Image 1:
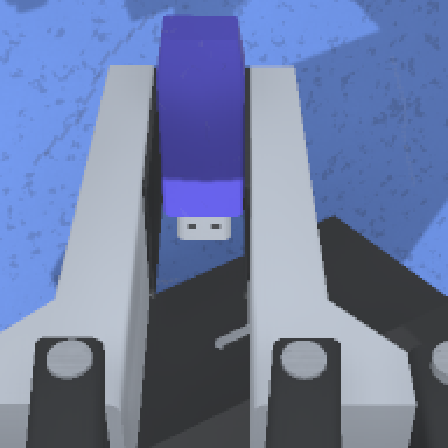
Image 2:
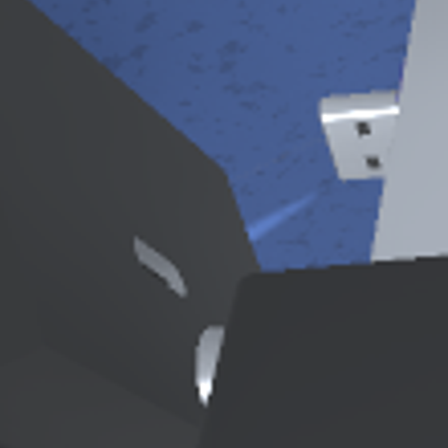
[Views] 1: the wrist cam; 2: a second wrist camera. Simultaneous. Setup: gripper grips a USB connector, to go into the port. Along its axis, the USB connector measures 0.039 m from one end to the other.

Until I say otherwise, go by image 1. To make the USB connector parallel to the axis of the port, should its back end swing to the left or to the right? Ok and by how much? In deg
Left, 10°
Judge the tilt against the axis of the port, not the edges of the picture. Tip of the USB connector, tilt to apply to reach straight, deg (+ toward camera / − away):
18°
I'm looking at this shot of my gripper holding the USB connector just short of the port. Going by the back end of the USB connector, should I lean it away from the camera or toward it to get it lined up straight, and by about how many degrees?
Away from the camera, 18°
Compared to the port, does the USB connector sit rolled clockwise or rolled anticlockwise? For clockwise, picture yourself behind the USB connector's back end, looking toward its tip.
Clockwise
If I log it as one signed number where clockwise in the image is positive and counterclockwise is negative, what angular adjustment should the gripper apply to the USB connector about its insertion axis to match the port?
-26°
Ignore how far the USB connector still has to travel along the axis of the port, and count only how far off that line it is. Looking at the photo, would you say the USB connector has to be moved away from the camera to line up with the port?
No
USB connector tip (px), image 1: (204, 235)
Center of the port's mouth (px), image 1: (240, 334)
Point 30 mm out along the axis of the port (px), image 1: (194, 169)
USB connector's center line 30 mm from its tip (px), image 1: (201, 80)
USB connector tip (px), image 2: (330, 139)
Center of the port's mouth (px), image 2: (160, 267)
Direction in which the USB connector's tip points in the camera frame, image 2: [-0.99, 0.10, 0.07]
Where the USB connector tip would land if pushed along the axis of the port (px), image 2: (146, 229)
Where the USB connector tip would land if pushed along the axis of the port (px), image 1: (229, 325)
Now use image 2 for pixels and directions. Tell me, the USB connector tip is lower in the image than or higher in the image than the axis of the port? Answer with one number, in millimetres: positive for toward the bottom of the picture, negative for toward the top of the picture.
-3.3
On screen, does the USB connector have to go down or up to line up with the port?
Down
